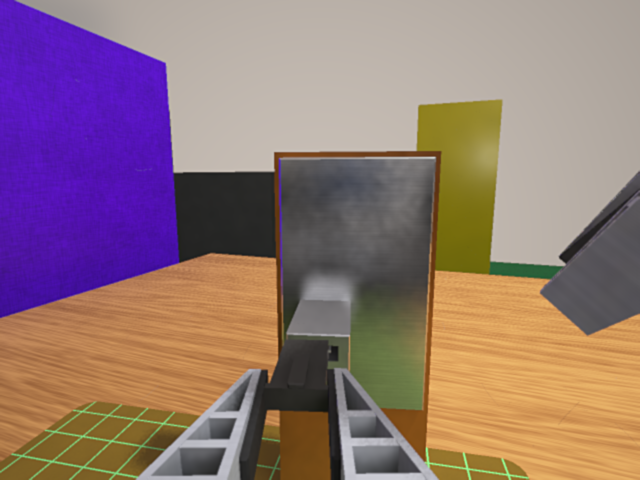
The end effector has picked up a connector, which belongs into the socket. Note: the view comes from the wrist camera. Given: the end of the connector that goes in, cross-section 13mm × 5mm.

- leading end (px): [307, 347]
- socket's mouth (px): [317, 353]
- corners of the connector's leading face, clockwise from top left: [285, 338], [328, 339], [328, 355], [285, 354]
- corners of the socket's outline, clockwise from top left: [297, 344], [338, 345], [338, 361], [297, 360]
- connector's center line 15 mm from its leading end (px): [301, 371]
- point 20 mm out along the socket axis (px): [311, 387]
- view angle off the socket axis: 27.1 degrees
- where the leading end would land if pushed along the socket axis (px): [310, 335]
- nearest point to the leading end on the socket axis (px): [315, 366]
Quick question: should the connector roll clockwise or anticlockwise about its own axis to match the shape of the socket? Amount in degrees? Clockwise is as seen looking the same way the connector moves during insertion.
0.0 degrees
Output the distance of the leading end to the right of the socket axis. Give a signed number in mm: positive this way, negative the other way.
-3.8
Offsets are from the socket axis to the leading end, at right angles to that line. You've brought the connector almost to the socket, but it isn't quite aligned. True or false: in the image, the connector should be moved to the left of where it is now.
False
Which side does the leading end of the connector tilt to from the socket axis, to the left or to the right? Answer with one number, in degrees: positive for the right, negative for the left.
-1.5
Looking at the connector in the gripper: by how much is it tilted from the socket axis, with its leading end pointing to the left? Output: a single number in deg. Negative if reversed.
1.5
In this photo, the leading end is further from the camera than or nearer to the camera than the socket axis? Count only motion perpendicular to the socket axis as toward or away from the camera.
nearer
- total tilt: 2.5 degrees
